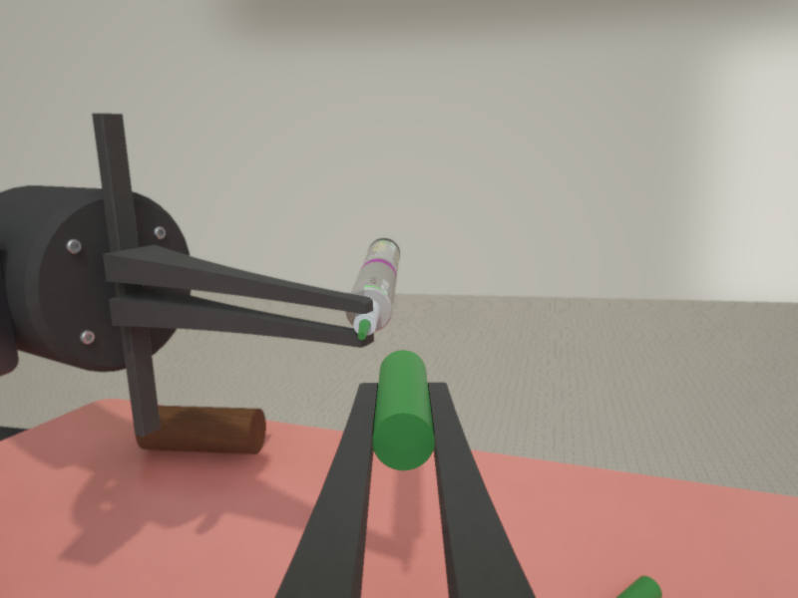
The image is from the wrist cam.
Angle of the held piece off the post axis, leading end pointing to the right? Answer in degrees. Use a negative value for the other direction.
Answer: -1
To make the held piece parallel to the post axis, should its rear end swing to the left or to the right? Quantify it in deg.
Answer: Left, 1°
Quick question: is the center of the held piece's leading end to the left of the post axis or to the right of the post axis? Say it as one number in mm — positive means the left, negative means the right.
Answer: -12
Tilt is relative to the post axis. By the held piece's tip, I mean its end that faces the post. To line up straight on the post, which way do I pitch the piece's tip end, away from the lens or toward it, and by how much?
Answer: Toward the lens, 2°
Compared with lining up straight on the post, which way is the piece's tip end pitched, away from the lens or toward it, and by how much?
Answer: Away from the lens, 2°
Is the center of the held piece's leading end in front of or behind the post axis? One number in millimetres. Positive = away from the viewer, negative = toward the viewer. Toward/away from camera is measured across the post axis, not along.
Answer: -2
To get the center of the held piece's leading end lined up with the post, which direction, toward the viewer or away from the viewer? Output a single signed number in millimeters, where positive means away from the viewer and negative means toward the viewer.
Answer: 2
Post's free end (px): (361, 336)
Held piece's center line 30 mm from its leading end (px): (403, 426)
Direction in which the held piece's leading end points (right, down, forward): [0.00, -0.22, 0.98]
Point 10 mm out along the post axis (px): (358, 348)
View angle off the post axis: 19°
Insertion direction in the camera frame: [0.03, -0.25, 0.97]
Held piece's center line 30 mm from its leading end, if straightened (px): (399, 432)
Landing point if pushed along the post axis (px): (404, 336)
